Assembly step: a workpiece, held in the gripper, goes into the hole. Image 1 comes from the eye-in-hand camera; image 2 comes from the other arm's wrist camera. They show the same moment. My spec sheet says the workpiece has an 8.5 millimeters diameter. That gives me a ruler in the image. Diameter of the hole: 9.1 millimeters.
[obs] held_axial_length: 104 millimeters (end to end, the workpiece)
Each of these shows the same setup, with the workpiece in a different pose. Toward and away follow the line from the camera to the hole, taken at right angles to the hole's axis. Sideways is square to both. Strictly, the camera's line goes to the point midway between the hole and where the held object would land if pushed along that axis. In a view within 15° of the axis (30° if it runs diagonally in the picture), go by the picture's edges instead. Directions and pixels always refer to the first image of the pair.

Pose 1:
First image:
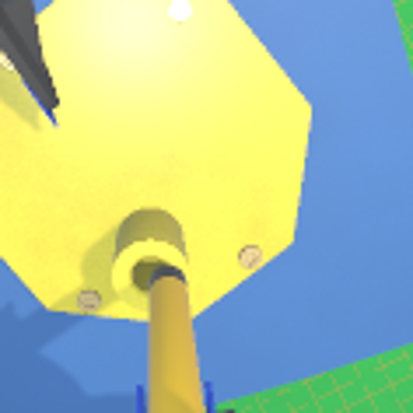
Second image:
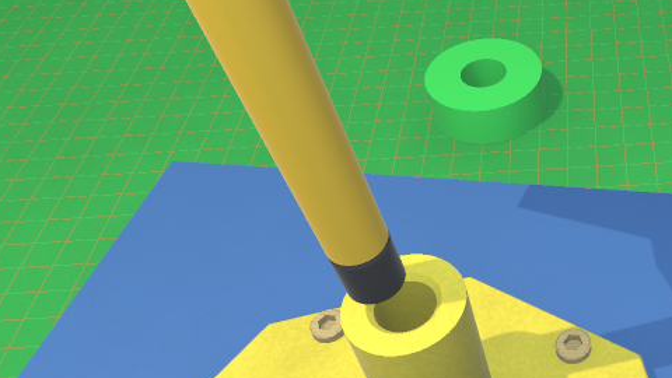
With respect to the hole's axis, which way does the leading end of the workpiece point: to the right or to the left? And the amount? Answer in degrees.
0 deg
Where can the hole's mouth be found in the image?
(150, 276)

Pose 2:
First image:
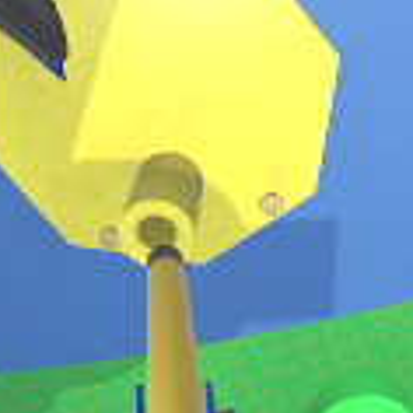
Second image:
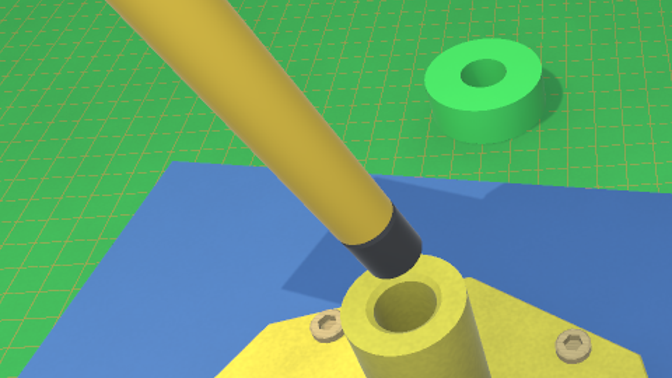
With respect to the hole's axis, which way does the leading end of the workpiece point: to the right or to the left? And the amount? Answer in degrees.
left, 5 deg
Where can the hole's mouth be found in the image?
(156, 234)

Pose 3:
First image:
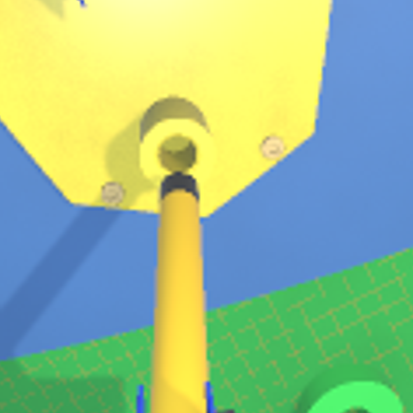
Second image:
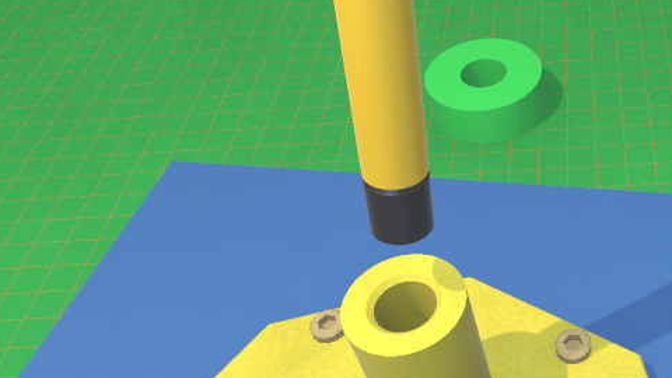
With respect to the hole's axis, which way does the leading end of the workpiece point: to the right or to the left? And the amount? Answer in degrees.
right, 4 deg
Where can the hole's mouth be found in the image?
(177, 155)

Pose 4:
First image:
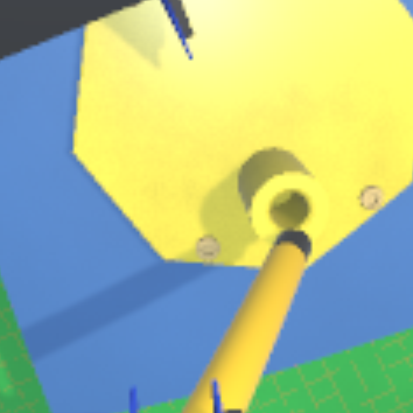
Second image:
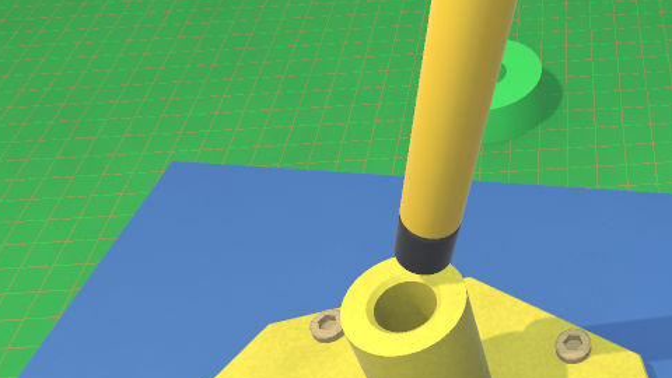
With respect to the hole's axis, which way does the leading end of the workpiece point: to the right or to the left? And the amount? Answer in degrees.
right, 18 deg
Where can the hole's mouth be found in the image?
(290, 211)
